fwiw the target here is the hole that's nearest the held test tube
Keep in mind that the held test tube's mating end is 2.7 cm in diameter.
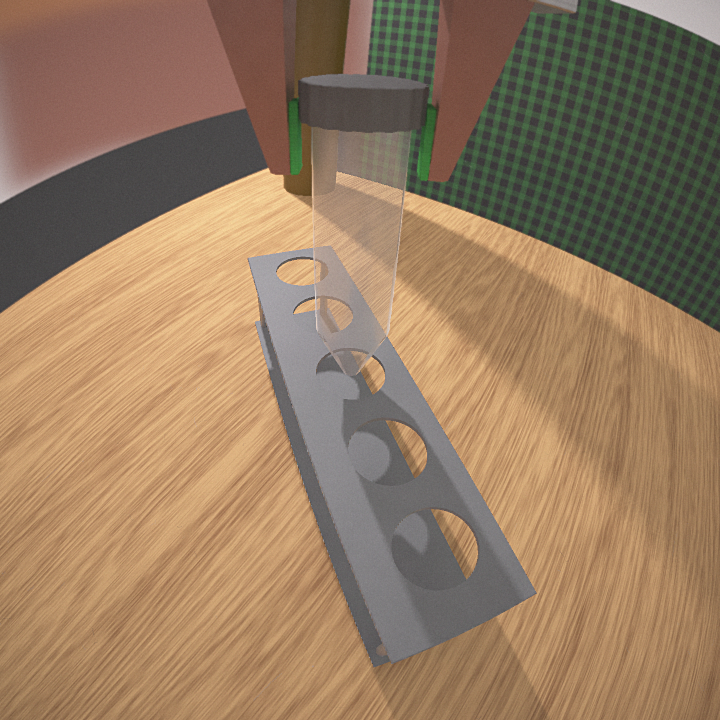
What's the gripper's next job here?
It's lined up and straight, so push it straight in.
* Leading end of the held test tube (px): (351, 369)
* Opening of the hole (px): (350, 372)
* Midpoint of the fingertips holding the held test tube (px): (359, 172)
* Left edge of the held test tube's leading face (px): (342, 369)
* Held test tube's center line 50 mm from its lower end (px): (355, 265)
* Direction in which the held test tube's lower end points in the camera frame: [-0.05, 0.70, 0.71]
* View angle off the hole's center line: 43°
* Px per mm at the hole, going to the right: 2.4
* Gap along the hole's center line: 1 mm
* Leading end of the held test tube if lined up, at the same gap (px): (351, 370)
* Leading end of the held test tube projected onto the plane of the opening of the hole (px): (350, 372)
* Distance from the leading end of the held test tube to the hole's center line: 0 mm
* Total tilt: 2°
